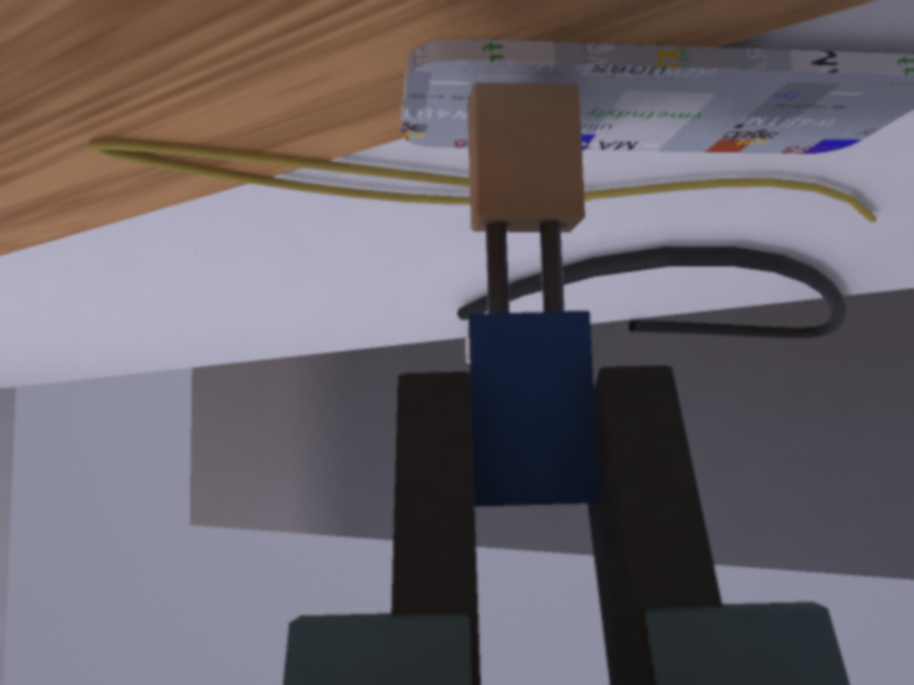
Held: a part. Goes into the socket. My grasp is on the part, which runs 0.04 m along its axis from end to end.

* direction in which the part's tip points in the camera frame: [-0.03, -0.99, 0.12]

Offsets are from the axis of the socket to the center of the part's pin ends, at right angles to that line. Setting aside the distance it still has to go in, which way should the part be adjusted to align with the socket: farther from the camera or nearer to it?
Farther

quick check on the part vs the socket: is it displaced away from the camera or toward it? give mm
toward the camera, 1.7 mm
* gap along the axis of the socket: 0.0002 m
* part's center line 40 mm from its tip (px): (534, 499)

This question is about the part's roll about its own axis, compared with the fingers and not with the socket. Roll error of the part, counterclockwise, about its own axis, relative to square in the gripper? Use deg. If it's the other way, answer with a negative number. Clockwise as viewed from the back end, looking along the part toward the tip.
0
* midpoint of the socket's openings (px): (526, 225)
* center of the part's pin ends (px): (522, 224)
